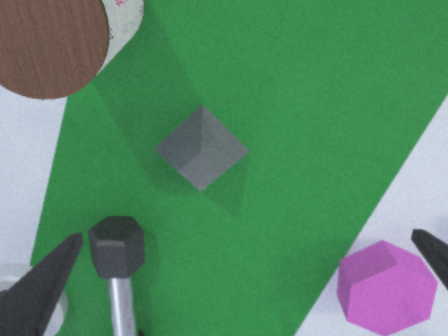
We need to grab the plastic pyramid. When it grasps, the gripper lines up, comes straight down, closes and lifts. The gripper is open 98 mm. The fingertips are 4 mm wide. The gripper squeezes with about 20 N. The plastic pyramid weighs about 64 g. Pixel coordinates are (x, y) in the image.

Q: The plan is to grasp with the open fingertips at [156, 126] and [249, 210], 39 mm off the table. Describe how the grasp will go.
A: It's held firmly, and lifts cleanly.
